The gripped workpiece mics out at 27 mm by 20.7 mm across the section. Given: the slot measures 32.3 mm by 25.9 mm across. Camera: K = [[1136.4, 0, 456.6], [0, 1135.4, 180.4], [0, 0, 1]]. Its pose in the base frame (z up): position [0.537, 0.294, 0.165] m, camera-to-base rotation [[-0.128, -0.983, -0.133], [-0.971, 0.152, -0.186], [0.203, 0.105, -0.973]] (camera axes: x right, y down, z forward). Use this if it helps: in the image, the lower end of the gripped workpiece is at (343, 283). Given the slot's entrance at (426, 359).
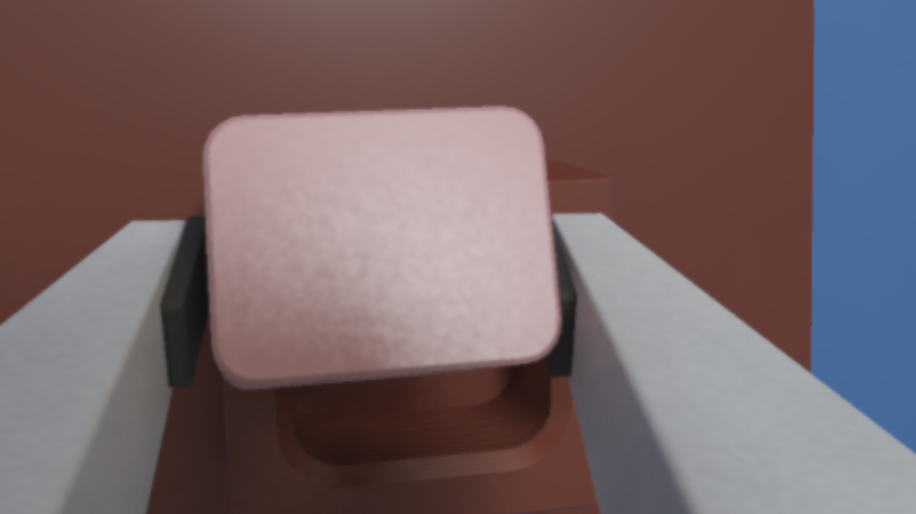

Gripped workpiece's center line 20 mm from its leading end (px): (364, 261)
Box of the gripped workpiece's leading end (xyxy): [214, 186, 470, 387]
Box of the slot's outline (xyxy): [286, 245, 556, 476]
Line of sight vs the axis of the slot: 18°
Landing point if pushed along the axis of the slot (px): (332, 263)
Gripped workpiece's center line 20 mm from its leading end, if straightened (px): (367, 326)
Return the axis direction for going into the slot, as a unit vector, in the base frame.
[0.00, 0.00, -1.00]
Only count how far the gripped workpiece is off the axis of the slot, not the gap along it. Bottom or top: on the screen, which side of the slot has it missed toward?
top
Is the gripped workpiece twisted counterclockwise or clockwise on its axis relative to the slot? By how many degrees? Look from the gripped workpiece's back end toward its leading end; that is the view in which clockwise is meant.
0°
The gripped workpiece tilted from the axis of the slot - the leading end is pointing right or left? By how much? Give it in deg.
0°
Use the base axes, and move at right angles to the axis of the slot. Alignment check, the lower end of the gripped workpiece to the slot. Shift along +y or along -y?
-y
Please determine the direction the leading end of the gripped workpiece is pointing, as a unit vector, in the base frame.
[-0.29, 0.03, -0.96]
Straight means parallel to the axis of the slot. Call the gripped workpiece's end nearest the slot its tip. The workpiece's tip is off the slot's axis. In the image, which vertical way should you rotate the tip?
Up
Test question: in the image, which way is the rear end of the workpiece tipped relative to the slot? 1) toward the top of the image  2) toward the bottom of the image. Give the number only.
1
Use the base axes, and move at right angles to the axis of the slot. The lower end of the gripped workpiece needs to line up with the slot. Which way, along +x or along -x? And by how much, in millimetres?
-x, 13.5 mm
